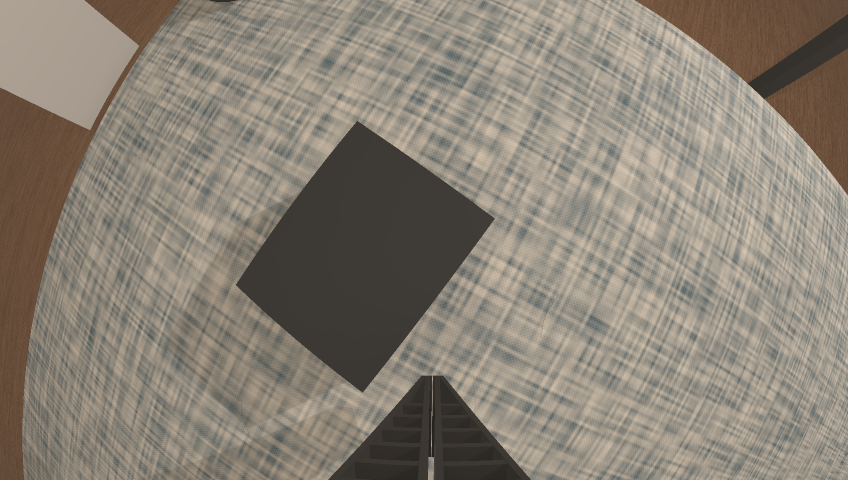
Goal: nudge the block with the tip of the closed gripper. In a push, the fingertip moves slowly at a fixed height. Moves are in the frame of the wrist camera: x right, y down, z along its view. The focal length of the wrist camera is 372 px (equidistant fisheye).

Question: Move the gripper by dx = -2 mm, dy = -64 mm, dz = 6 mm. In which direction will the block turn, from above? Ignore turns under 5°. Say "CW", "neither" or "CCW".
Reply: CCW

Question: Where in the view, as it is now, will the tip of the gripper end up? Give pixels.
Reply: [425, 211]

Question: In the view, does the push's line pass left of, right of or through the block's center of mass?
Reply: Right of it
